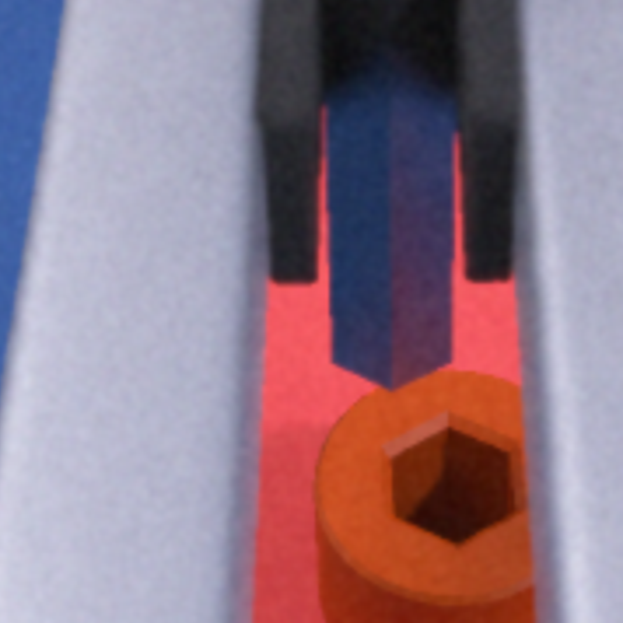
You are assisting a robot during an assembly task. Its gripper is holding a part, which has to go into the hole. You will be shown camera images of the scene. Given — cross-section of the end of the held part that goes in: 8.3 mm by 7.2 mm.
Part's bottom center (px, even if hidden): (391, 341)
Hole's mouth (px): (452, 477)
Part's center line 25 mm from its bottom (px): (388, 32)
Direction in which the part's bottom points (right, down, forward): [0.01, 0.81, 0.58]
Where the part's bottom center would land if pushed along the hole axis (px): (393, 490)
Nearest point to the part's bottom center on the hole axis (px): (454, 328)
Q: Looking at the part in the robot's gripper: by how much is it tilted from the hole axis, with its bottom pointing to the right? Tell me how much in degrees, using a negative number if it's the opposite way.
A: 0.0
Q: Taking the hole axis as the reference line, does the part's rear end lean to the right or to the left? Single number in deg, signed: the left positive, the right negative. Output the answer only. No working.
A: 0.0
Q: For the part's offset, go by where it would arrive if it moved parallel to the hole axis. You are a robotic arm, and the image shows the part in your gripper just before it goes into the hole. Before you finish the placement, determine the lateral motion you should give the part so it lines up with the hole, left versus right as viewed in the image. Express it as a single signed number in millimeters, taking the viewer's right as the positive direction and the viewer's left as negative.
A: +4 mm
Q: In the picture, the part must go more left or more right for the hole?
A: More right
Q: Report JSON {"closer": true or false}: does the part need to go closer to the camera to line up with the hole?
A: {"closer": false}
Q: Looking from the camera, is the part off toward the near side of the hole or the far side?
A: Near side
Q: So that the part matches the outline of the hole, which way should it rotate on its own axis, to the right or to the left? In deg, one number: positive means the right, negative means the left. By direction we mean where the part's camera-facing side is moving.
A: 2.0
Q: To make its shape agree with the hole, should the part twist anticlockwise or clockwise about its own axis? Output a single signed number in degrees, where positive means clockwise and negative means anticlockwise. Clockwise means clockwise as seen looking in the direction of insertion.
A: -2.0
